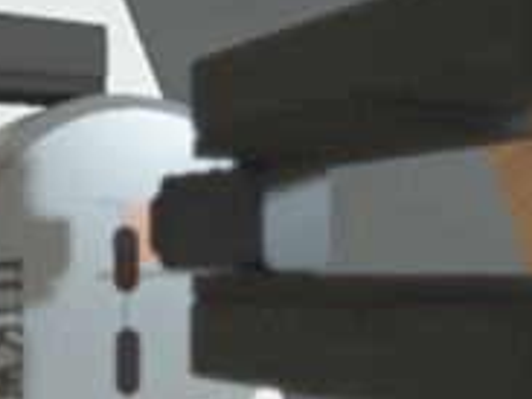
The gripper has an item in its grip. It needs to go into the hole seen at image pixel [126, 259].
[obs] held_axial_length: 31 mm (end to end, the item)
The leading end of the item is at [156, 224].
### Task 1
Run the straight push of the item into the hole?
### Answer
No. Roll the item 2° counterclockwise, as seen from its back end. Move the item 4.2 mm toward the bottom of the picture and 1.7 mm to the far side. Then guide it straight in.
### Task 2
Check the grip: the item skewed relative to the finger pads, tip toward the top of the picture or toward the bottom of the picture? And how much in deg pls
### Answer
Up, 1°
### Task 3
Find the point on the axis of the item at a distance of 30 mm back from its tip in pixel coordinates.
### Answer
[292, 216]
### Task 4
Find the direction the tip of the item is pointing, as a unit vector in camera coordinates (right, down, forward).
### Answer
[-0.57, 0.03, 0.82]
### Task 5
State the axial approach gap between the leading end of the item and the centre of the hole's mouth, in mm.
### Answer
12.5 mm
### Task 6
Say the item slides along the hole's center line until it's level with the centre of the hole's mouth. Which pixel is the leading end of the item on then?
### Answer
[114, 225]
